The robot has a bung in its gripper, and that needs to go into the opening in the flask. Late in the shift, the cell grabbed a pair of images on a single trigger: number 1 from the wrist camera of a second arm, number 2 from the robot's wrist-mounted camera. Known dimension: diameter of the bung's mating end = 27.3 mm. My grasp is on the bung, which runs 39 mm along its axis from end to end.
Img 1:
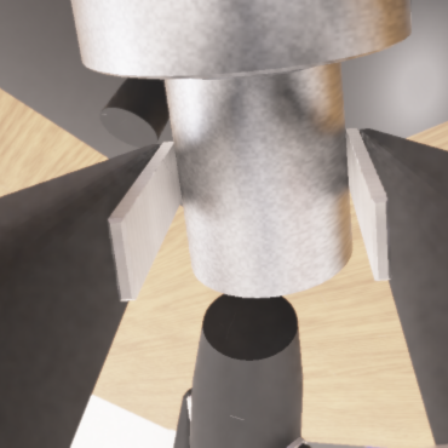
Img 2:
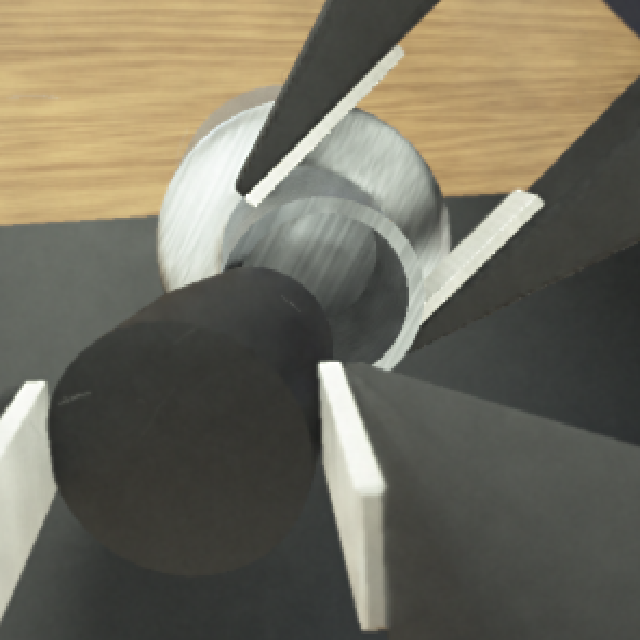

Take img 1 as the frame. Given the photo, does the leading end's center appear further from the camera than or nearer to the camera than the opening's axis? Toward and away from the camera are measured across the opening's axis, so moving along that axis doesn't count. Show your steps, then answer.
Img 1: leading end at (250, 321), opening at (272, 250)
Img 2: leading end at (254, 343), opening at (322, 299)
Let g be the gap along the axis, d the offset away from img 1's camera, and s the offset to the right in img 1
s ≈ -6.5 mm
In img 1 it looks 15.2 mm out along the axis: 0.87 g - 0.49 d - 0.01 s = 15.2
In img 2 it looks -11.0 mm across the axis (right is positive): -0.94 d + 0.33 s = -11.0
Solving: g = 22.7 mm, d = 9.4 mm
Answer: Further
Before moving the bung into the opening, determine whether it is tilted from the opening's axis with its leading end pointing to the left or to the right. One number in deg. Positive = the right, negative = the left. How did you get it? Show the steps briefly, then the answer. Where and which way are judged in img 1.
Leading end at (250, 321)
30 mm back along its center line: (247, 408)
If it were straight, that would be at (263, 426)
The difference has a component of 14.9 px to the left
At about 4.06 px/mm, that's 14.9 / 4.06 = 3.7 mm
Its tail end leans asin(3.7 / 30) = 7° that way, so its leading end points to the right
Answer: 7
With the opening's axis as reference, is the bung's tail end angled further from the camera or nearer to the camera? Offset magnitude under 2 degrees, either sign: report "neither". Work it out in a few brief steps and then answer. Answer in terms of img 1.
Leading end at (250, 321)
30 mm back along its center line: (247, 408)
If it were straight, that would be at (263, 426)
The difference has a component of 18.0 px further from the camera
At about 3.09 px/mm, that's 18.0 / 3.09 = 5.8 mm
Its tail end leans asin(5.8 / 30) = 11° that way, so its leading end points nearer to the camera
Answer: Further
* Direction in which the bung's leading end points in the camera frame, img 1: [0.07, -0.90, -0.42]
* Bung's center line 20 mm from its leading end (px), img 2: (220, 391)
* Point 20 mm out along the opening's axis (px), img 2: (334, 331)
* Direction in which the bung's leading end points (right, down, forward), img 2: [0.17, -0.30, 0.94]
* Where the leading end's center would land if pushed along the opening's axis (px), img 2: (252, 305)
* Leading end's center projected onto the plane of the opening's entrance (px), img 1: (240, 233)
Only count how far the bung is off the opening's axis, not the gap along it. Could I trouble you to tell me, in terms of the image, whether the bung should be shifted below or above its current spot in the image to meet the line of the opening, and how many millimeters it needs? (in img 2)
Above, 0.8 mm
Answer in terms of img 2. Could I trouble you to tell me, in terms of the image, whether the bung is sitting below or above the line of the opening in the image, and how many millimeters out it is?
Below, 0.8 mm
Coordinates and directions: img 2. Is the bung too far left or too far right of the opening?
left
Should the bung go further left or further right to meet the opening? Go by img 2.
right
